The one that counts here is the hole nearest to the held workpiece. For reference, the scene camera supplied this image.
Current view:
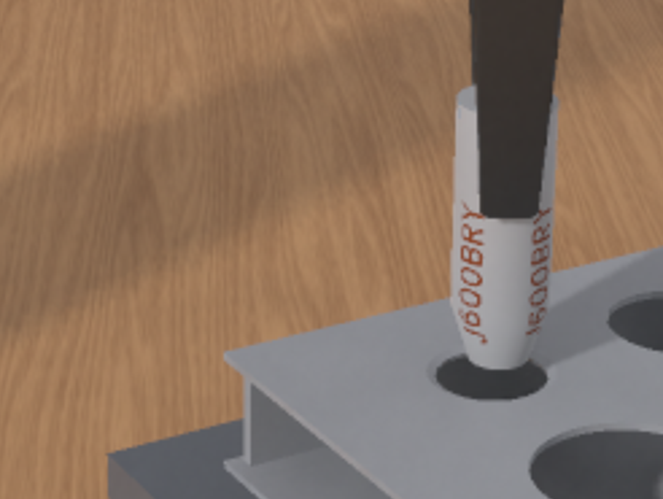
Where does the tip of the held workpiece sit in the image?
(498, 356)
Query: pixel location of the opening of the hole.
(492, 371)
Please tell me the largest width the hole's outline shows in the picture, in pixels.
113 px
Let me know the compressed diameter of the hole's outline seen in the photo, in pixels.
50 px
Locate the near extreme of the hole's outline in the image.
(491, 397)
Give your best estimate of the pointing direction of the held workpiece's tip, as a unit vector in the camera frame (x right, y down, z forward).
[-0.07, 0.92, 0.38]
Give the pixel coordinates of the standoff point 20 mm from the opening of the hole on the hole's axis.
(495, 281)
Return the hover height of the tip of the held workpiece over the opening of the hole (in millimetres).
3.4 mm
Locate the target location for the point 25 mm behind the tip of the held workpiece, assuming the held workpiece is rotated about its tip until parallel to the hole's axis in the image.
(502, 242)
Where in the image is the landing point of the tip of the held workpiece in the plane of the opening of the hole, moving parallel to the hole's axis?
(497, 371)
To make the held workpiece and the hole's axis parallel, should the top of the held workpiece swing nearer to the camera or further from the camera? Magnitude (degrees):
0°
